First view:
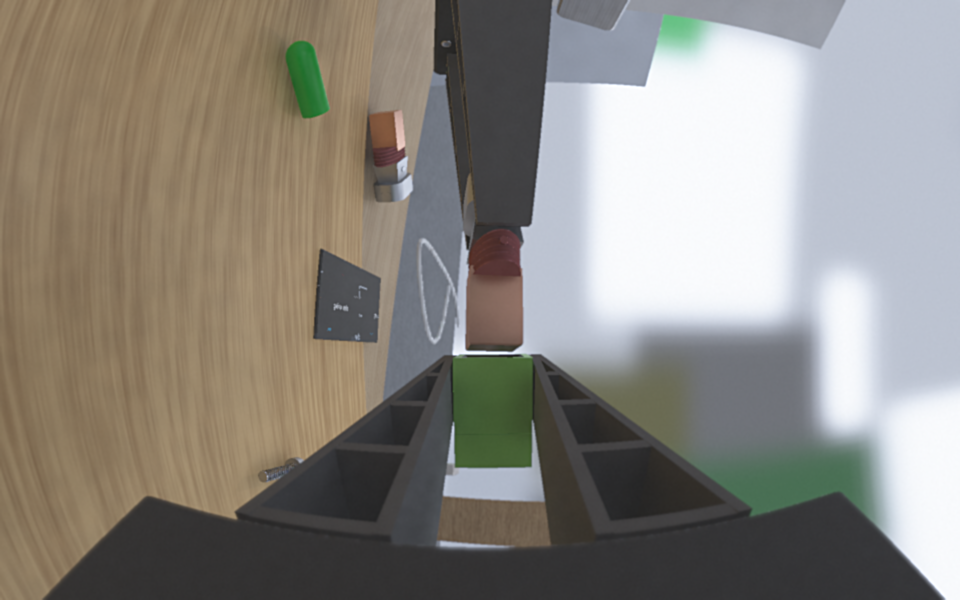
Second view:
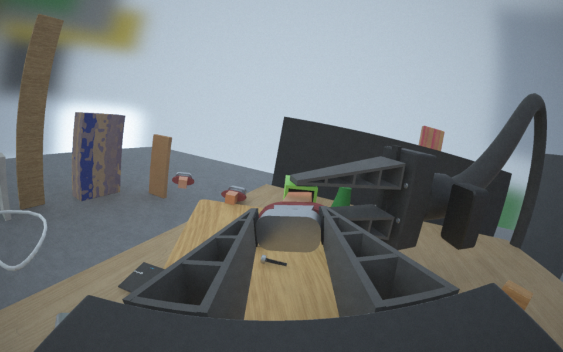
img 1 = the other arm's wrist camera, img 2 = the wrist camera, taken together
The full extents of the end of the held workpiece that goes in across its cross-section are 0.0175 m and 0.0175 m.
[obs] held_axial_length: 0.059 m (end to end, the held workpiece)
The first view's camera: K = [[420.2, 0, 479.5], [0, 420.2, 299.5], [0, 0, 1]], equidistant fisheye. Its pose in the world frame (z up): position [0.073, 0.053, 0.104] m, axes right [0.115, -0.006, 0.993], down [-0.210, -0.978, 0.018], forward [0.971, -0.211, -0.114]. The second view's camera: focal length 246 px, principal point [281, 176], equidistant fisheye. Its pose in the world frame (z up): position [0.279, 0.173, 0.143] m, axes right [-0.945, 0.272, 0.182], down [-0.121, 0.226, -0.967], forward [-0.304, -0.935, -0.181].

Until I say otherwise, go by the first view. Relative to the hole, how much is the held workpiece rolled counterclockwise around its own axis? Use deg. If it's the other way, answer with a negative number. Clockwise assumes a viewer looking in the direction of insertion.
+8
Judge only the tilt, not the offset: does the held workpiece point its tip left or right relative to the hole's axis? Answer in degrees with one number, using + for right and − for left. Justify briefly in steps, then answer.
Tip at [492, 348]
30 mm back along its center line: [493, 264]
If it were straight, that would be at [491, 260]
The difference has a component of 1.3 px right
At about 2.88 px/mm, that's 1.3 / 2.88 = 0.5 mm
Its tail end leans asin(0.5 / 30) = 1° that way, so its tip points left
So: -1
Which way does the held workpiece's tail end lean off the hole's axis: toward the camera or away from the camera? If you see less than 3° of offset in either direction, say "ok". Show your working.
If it were straight, the held workpiece would be seen about 88° from end-on
It's seen about 98° from end-on
Its tail end leans 98 - 88 = 10° away from the camera, so its tip points toward the camera
So: Away
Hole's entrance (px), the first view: [492, 355]
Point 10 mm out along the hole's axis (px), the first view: [492, 326]
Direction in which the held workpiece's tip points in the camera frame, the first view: [-0.01, 0.97, -0.25]
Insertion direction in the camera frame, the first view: [0.01, 1.00, -0.08]
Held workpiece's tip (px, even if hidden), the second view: [300, 203]
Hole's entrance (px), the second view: [300, 202]
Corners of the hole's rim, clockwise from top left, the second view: [289, 189], [313, 191], [310, 214], [287, 212]
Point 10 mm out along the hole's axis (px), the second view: [300, 206]
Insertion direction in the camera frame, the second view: [0.02, -0.22, 0.98]
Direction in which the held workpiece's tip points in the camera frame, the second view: [0.19, -0.18, 0.97]
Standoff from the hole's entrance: 2.4 mm
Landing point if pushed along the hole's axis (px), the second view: [300, 202]
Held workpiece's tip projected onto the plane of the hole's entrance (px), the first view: [492, 355]
